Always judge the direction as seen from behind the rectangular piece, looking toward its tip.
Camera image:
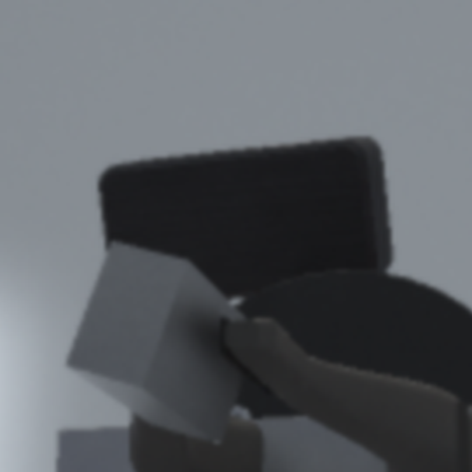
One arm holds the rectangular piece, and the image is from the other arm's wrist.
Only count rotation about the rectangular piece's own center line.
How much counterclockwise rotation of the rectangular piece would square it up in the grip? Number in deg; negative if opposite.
-19
